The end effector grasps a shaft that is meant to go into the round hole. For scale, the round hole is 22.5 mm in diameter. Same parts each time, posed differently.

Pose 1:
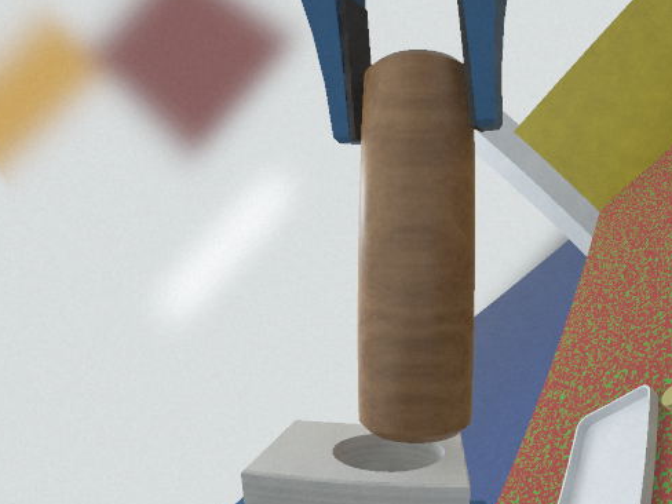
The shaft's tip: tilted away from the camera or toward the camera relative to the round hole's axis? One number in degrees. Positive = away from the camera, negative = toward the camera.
+1
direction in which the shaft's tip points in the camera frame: [-0.01, 1.00, 0.01]

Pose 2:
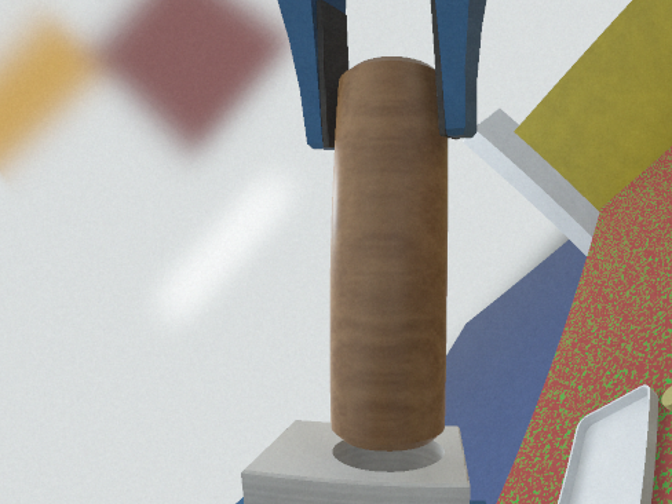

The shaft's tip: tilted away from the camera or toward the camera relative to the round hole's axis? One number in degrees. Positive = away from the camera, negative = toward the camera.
0
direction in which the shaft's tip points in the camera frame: [-0.01, 1.00, -0.01]

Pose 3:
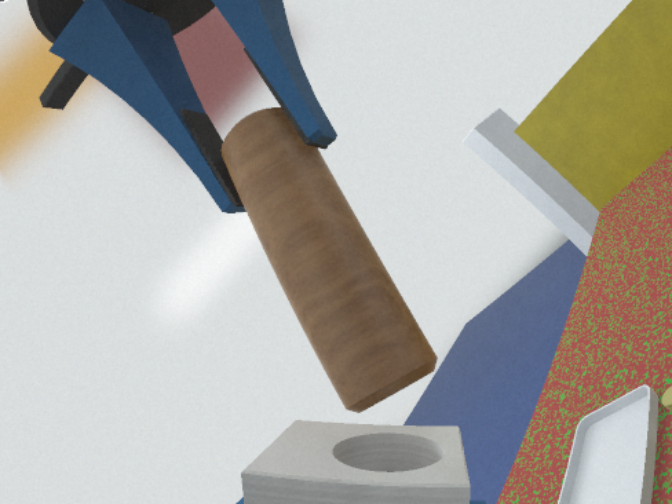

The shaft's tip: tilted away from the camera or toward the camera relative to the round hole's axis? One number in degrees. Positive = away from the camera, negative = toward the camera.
-14
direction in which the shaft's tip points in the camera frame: [0.50, 0.85, -0.18]

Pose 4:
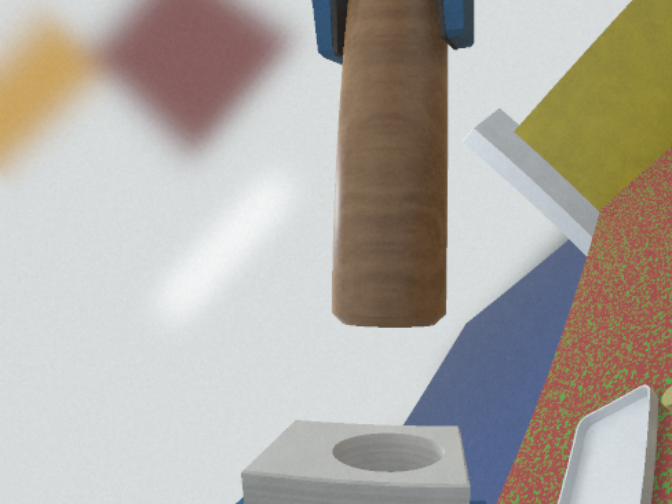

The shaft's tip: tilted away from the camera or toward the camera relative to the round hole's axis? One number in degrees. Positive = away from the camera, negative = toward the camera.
0
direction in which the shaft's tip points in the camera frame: [-0.01, 1.00, -0.01]

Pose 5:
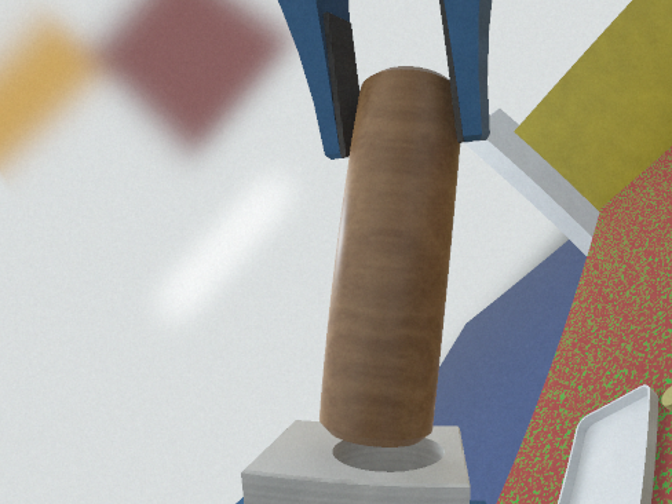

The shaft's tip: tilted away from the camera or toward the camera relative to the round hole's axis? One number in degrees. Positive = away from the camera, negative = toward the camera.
-4
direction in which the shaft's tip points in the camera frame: [-0.10, 0.99, -0.09]

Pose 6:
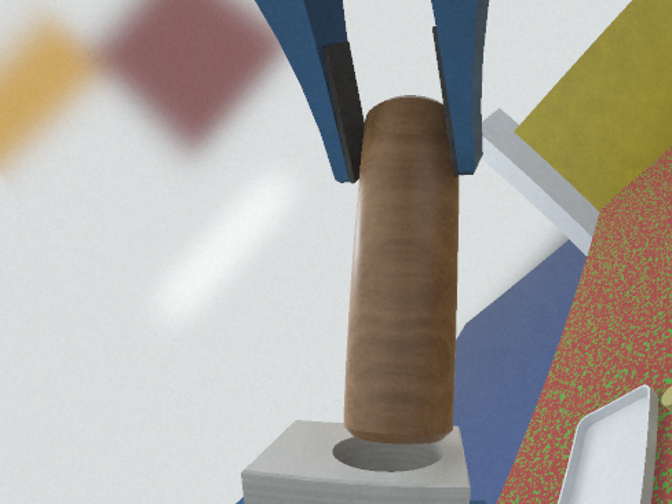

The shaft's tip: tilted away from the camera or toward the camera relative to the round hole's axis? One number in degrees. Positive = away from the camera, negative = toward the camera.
-11
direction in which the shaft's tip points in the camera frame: [-0.04, 0.98, -0.20]

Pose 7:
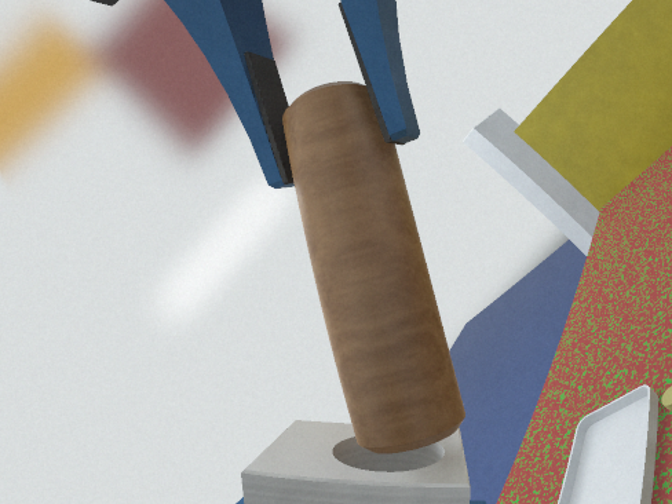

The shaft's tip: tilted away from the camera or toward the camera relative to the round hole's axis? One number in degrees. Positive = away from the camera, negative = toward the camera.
-5
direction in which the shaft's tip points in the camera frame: [0.25, 0.97, -0.08]

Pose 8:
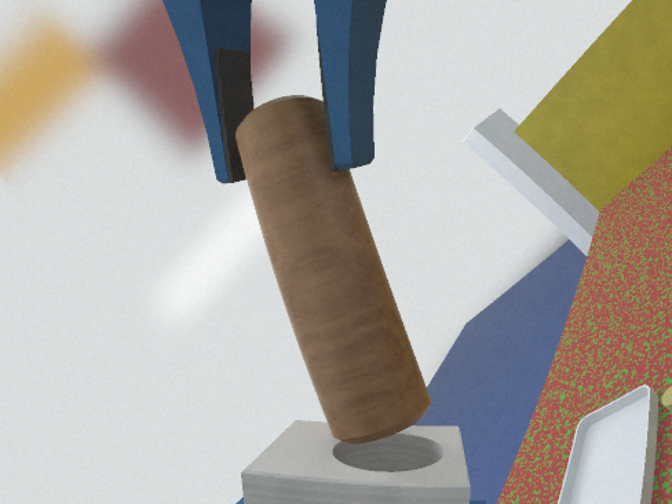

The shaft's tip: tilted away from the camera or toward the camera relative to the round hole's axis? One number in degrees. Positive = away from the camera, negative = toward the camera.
-3
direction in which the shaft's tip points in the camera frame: [0.34, 0.94, -0.03]
